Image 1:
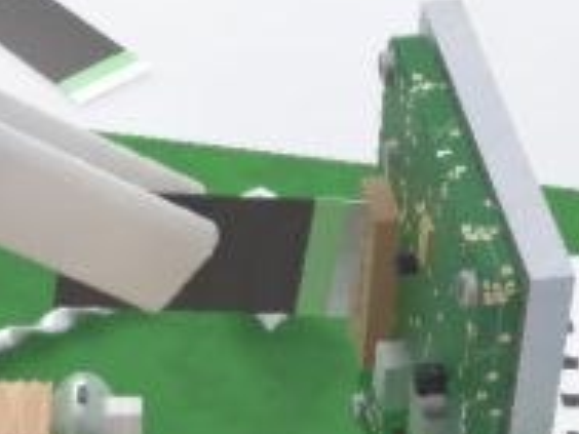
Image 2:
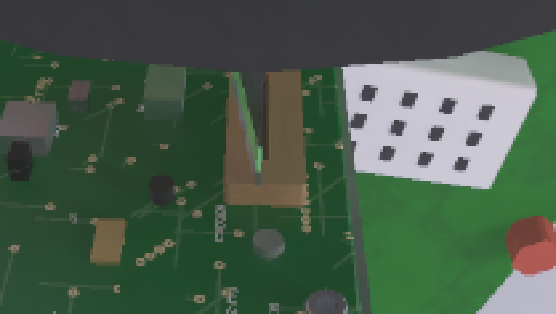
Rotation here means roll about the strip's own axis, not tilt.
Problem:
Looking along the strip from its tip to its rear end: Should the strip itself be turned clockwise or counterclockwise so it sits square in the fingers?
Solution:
Counterclockwise
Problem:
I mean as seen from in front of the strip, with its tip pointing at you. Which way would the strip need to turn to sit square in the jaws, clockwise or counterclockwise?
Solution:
Counterclockwise
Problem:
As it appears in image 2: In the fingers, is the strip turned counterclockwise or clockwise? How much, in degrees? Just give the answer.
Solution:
Counterclockwise, 11°
